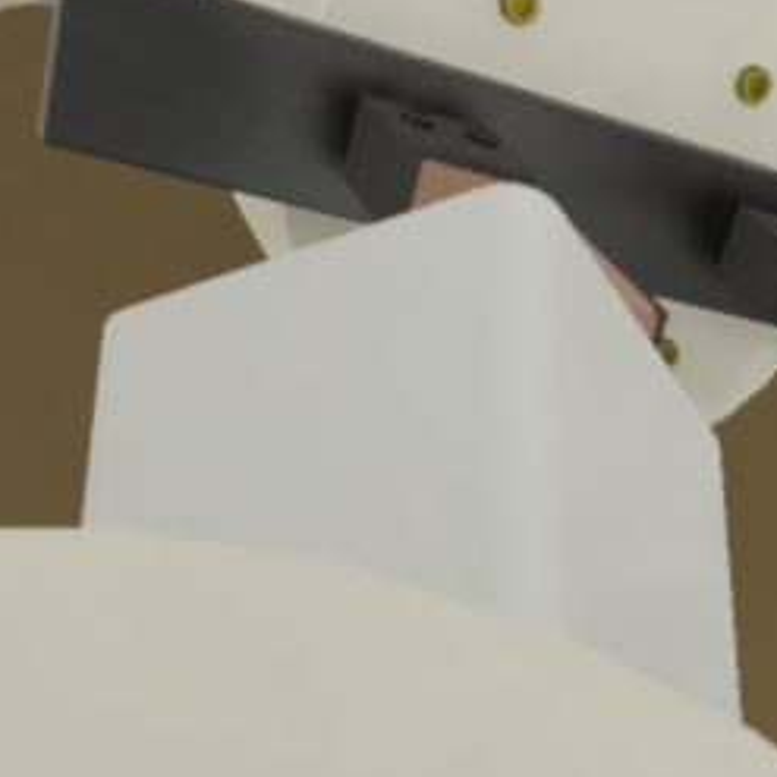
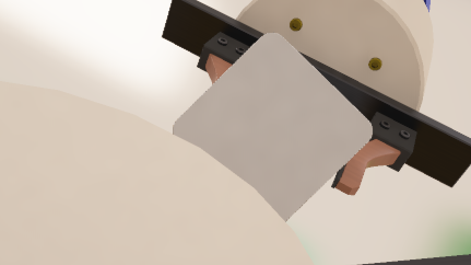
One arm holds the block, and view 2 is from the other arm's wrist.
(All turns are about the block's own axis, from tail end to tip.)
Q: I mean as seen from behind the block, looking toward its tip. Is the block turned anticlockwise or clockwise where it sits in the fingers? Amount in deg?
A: 17° anticlockwise
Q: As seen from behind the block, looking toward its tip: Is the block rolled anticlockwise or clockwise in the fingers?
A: anticlockwise
